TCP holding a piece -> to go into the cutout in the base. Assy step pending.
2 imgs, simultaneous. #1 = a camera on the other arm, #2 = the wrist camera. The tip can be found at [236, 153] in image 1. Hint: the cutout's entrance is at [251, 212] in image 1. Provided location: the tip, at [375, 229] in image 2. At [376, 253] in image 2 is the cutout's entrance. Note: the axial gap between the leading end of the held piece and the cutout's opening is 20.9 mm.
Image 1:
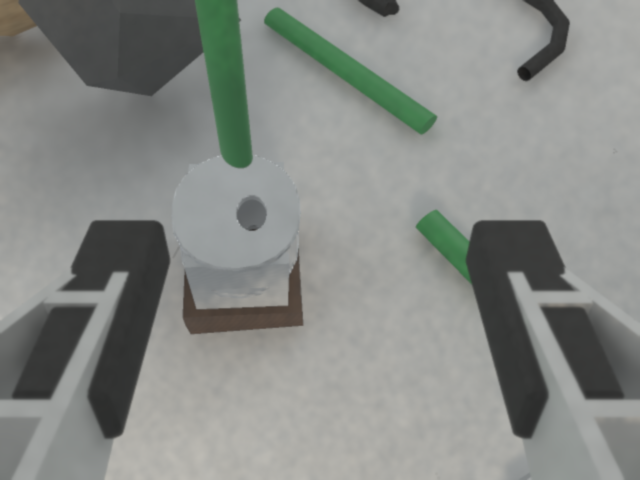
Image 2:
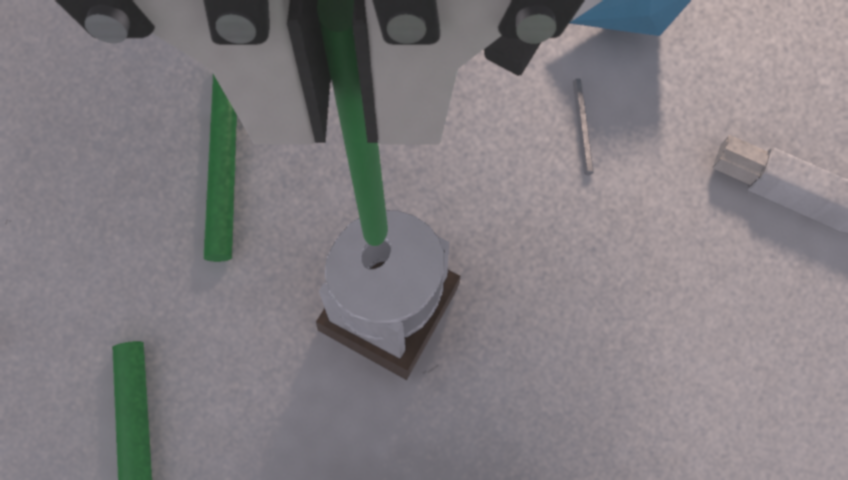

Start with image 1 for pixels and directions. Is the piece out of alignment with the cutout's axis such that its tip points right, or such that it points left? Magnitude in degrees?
Right, 1.4°

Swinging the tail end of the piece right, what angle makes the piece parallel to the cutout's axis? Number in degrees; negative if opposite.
1.4

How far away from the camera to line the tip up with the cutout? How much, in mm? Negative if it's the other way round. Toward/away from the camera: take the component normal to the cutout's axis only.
-2.3

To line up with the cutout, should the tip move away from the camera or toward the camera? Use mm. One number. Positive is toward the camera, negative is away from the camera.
2.3

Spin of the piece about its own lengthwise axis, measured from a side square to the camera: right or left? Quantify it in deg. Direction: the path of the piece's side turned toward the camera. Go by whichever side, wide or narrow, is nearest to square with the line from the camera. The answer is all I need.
Right, 22.5°

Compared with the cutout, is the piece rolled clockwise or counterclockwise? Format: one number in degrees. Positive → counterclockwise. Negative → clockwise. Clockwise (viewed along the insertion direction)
28.3

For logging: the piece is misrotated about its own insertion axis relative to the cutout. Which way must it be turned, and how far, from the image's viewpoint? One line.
clockwise 28.3 degrees

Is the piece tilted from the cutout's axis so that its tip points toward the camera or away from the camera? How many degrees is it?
Toward, 2.8°

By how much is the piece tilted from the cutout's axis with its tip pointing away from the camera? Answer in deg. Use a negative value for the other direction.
-2.8
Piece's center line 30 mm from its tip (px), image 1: [221, 41]
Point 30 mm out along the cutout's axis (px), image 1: [246, 133]
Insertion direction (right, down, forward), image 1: [-0.06, 0.50, 0.87]
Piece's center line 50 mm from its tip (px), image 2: [357, 117]
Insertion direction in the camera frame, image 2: [0.00, 0.44, 0.90]
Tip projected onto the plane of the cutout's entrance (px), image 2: [379, 263]
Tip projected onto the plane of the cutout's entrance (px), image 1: [241, 205]

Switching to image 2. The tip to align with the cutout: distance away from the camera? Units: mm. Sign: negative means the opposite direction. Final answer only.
3.2

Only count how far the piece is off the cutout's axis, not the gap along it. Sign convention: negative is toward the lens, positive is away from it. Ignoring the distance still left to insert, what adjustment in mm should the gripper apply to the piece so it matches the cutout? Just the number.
3.2
